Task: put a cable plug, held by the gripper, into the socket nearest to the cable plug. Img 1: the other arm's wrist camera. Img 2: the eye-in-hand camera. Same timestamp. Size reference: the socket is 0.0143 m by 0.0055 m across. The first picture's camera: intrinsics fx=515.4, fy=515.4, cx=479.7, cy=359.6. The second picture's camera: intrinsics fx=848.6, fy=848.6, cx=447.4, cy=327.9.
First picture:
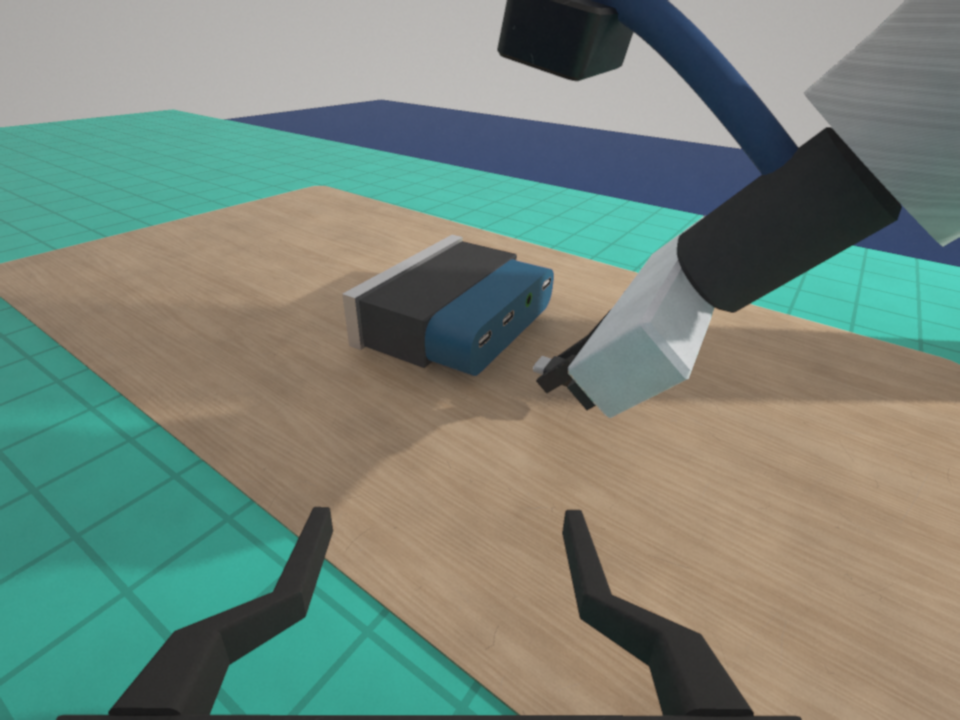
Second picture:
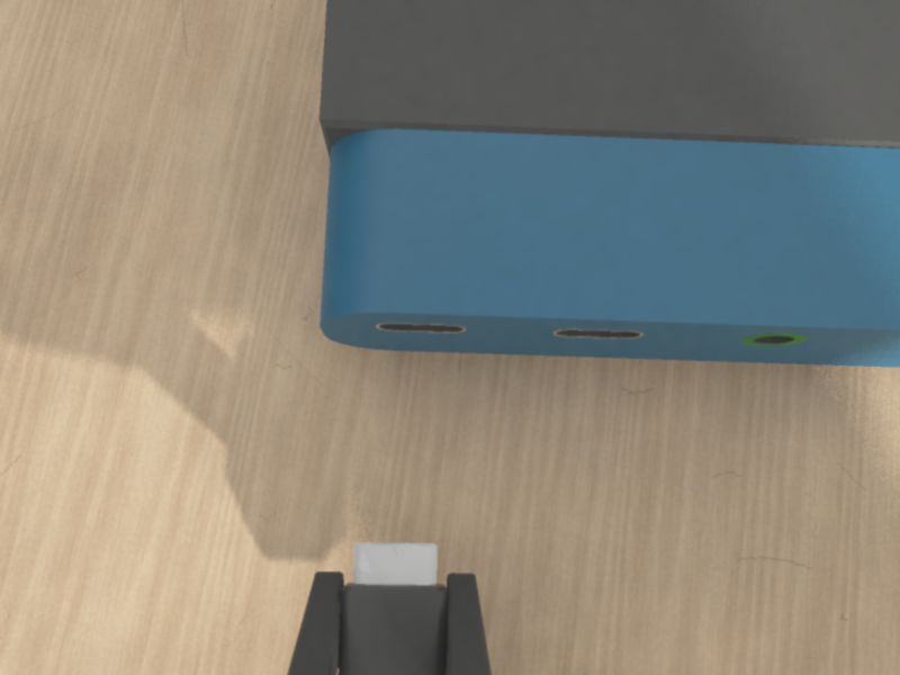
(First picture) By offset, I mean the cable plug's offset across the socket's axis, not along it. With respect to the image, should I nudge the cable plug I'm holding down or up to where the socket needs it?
up

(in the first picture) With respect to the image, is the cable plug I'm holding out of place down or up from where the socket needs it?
down
